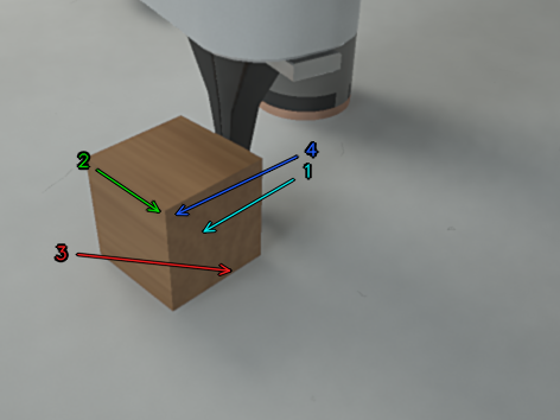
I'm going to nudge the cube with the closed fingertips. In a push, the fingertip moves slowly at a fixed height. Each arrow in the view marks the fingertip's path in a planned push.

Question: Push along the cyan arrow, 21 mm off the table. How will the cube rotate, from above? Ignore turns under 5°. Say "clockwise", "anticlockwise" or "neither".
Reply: clockwise
